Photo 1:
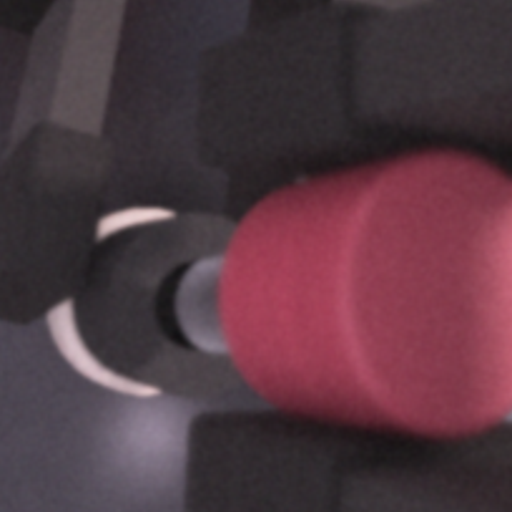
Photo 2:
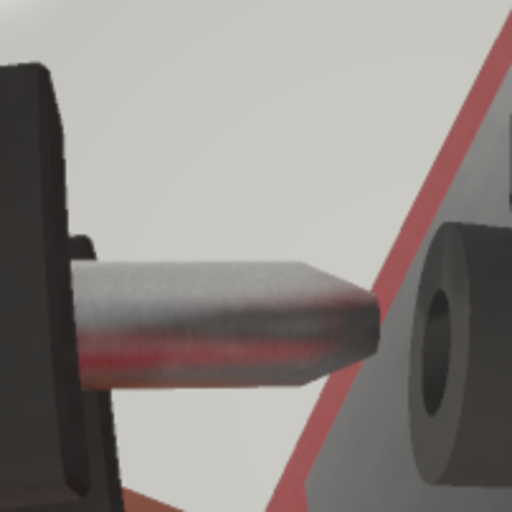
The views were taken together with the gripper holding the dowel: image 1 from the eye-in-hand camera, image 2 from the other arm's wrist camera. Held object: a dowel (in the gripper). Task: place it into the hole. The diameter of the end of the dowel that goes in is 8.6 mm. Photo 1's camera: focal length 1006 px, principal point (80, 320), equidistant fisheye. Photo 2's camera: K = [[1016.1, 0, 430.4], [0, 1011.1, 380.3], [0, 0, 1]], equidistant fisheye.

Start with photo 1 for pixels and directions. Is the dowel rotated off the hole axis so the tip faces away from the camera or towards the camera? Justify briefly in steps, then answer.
Tip at (195, 306)
30 mm back along its center line: (382, 296)
If it were straight, that would be at (347, 318)
The difference has a component of 34.5 px away from the camera
At about 12.83 px/mm, that's 34.5 / 12.83 = 2.7 mm
Its back end leans asin(2.7 / 30) = 5° that way, so its tip points towards the camera
Answer: Towards
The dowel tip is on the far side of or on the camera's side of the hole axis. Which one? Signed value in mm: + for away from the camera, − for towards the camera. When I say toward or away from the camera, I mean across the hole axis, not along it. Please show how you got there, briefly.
Photo 1: tip at (195, 306), hole at (197, 305)
Photo 2: tip at (373, 323), hole at (435, 352)
Let g be the gap along the axis, d the offset away from photo 1's camera, and s the offset downward in photo 1
s ≈ 0.0 mm
In photo 1 it looks -0.1 mm out along the axis: 0.34 g + 0.94 d = -0.1
In photo 2 it looks 4.4 mm out along the axis: 0.98 g - 0.05 d + 0.21 s = 4.4
Solving: g = 4.4 mm, d = -1.7 mm
Answer: -1.7
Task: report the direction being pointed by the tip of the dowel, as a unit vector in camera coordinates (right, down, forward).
[-0.32, 0.01, 0.95]
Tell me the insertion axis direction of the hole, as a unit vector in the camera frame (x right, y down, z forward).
[-0.23, -0.04, 0.97]
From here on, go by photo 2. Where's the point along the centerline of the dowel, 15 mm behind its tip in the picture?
(153, 324)
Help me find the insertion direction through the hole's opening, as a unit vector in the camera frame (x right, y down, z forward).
[0.97, 0.07, 0.21]
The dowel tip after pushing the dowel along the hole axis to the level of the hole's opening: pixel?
(435, 328)
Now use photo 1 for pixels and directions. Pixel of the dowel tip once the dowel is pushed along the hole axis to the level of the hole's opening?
(180, 304)
